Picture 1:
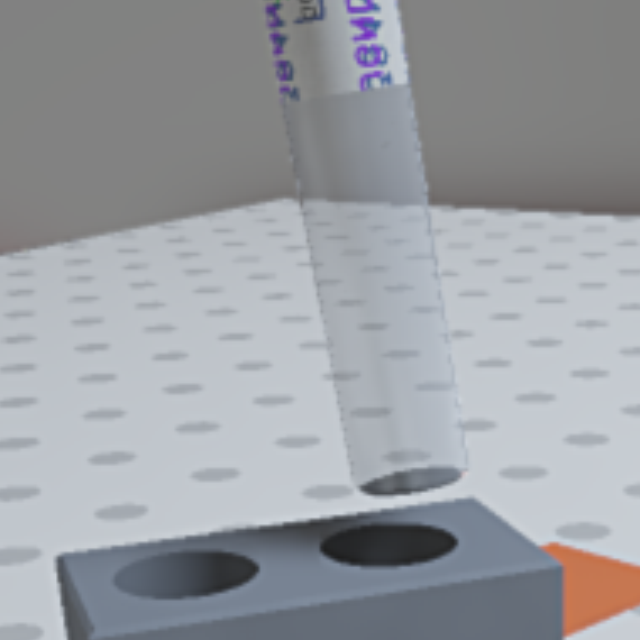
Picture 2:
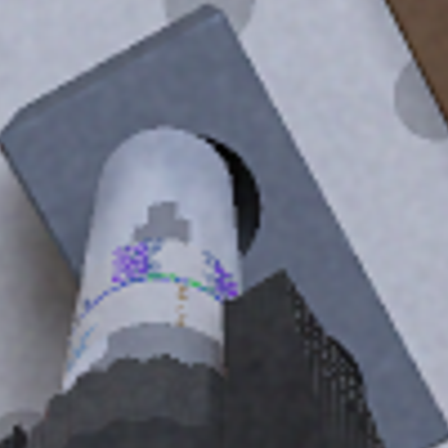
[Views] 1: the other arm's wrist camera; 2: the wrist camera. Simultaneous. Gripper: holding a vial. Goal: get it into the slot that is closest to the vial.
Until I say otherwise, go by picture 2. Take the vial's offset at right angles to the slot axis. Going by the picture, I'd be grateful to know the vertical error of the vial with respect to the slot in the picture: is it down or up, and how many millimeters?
Up, 3.5 mm

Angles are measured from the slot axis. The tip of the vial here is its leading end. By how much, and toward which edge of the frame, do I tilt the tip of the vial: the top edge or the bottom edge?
7° toward the bottom edge

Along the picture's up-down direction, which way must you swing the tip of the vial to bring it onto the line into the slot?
Downward

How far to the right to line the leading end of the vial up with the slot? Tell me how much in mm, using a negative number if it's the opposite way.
+2.9

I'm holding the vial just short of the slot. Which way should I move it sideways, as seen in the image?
Right.

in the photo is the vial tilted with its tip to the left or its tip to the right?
right

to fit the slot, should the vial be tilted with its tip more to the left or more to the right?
left
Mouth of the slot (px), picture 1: (388,544)
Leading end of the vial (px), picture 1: (412,481)
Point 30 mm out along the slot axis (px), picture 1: (377,343)
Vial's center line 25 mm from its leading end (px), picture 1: (383,311)
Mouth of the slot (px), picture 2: (185,209)
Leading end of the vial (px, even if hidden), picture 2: (165,192)
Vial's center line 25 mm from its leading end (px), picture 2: (163,243)
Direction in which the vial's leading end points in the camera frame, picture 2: [0.00, -0.31, 0.95]
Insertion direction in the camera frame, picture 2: [-0.03, -0.19, 0.98]
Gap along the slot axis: 9.0 mm
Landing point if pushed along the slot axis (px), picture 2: (164,184)
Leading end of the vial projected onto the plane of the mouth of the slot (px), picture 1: (415,538)

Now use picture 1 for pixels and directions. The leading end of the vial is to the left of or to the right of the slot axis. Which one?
Right

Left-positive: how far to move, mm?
4.0 mm

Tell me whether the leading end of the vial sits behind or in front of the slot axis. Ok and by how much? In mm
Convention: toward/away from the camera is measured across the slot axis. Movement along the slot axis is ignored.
2.2 mm behind

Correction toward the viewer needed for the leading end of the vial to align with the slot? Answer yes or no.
Yes
